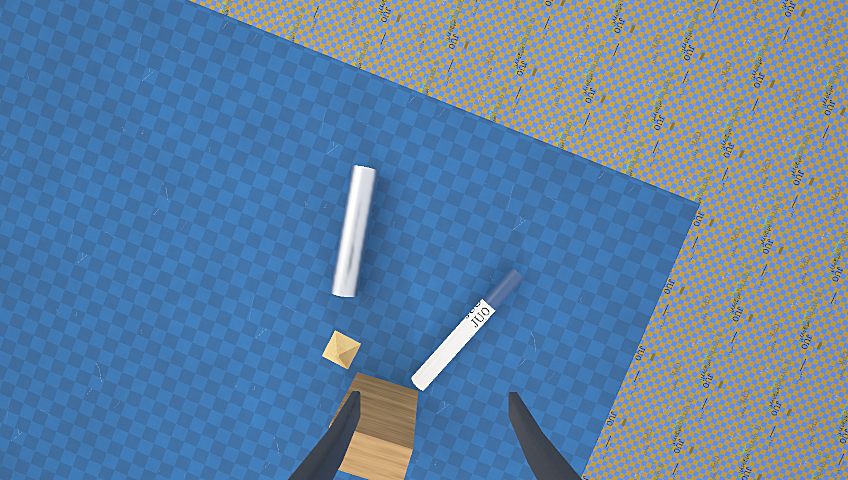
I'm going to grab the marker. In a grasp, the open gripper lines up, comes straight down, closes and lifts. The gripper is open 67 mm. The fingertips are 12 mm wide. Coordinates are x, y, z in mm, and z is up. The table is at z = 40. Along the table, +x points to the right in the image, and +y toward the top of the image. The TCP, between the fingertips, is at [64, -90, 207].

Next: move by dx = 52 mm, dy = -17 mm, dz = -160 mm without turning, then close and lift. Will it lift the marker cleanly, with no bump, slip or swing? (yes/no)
no

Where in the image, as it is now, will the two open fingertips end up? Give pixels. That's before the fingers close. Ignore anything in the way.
[452, 332] and [524, 332]

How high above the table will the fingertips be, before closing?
7 mm

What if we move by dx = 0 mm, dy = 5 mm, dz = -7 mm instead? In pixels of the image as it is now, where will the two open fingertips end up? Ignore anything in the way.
[363, 385] and [505, 386]

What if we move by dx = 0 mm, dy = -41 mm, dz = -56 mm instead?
[380, 420] and [487, 421]

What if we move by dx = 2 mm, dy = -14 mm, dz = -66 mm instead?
[385, 371] and [487, 372]

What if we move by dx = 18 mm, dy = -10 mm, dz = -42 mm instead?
[407, 384] and [523, 384]
